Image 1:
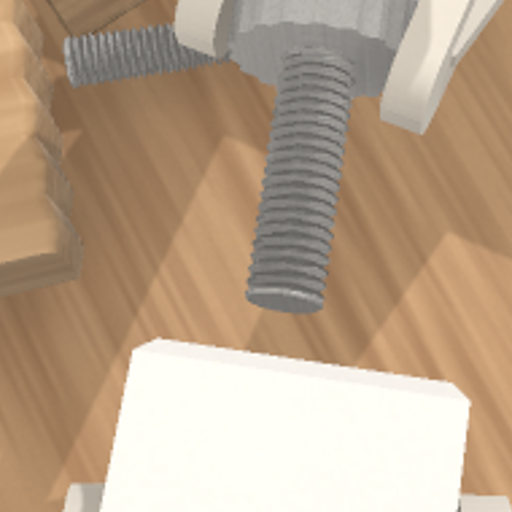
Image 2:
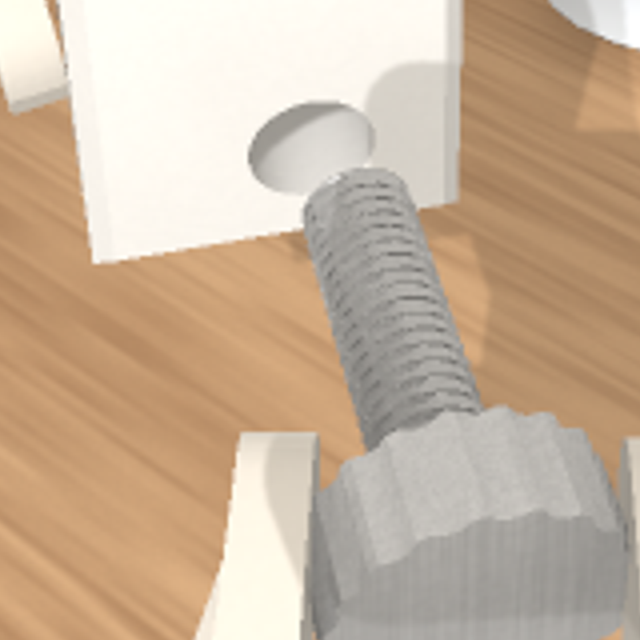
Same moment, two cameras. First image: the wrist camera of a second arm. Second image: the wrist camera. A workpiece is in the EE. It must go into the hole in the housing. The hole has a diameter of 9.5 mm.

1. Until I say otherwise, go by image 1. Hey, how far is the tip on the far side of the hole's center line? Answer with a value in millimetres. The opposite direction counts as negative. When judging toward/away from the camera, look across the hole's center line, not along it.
-2.1
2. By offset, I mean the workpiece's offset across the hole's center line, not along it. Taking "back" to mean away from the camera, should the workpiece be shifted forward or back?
back
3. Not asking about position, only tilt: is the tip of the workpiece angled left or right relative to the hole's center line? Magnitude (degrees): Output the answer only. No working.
1° right
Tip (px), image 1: (283, 303)
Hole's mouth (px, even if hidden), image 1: (286, 394)
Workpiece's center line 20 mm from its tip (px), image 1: (311, 113)
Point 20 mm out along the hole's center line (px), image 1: (318, 198)
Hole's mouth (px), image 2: (311, 148)
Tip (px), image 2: (355, 205)
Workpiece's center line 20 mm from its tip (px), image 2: (427, 436)
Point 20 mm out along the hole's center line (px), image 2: (369, 361)
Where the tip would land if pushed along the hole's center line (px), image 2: (331, 123)
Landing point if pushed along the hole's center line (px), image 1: (269, 387)
